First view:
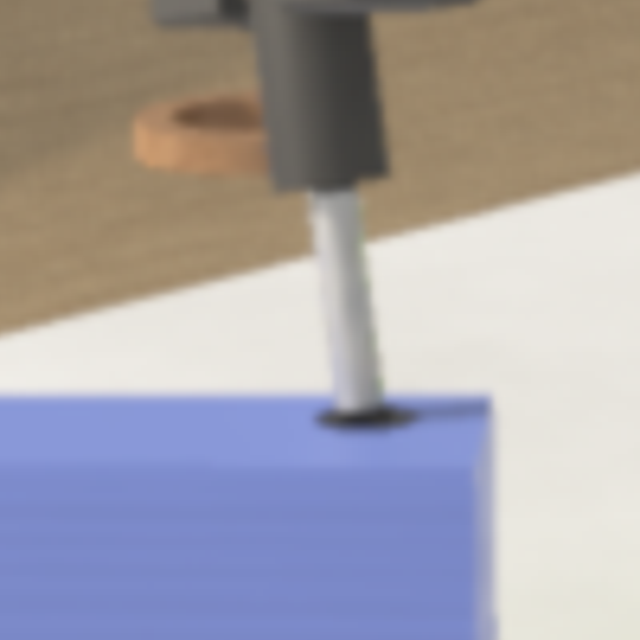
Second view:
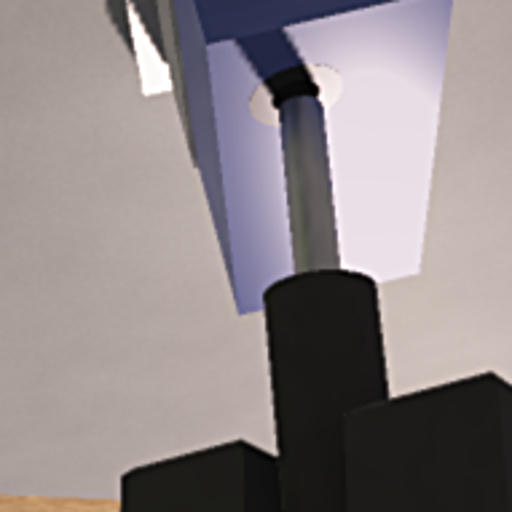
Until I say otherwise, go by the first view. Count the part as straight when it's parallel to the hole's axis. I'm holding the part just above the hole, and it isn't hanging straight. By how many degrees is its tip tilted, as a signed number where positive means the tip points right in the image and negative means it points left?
6.4°
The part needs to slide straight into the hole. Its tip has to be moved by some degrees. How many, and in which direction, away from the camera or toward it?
10.1 degrees, away from the camera.
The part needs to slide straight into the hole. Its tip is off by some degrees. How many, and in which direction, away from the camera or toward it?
10.1 degrees, toward the camera.
